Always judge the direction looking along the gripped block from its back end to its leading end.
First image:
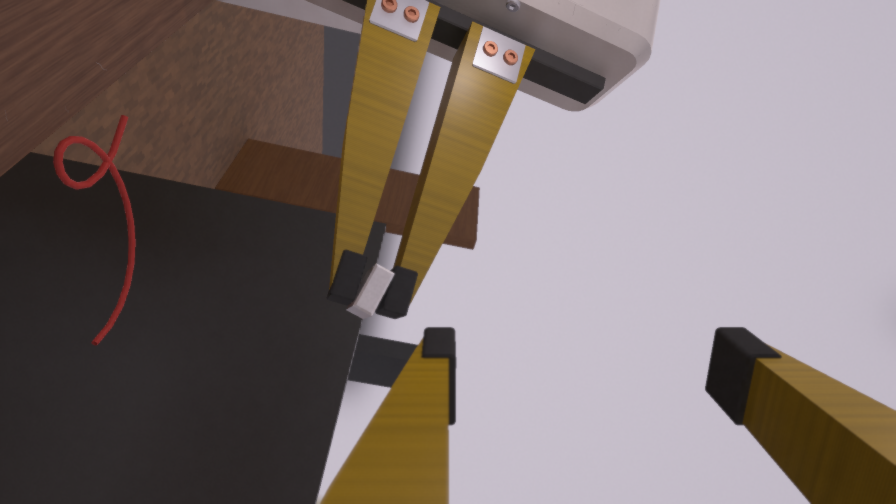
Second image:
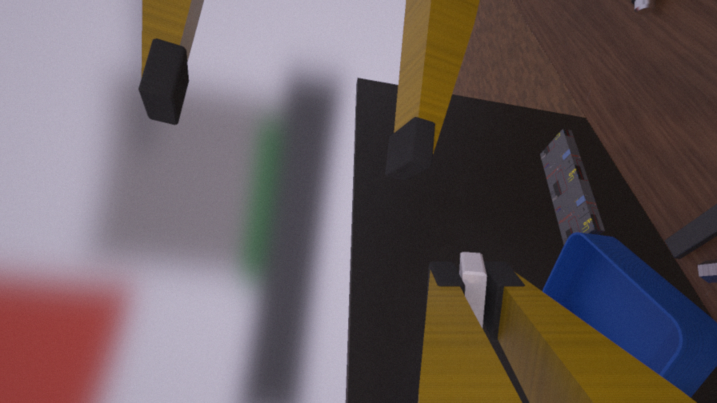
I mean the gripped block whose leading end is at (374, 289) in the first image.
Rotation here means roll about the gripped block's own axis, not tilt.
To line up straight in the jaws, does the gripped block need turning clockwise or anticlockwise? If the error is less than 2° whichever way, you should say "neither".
Clockwise
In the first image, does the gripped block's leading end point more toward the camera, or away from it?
Toward
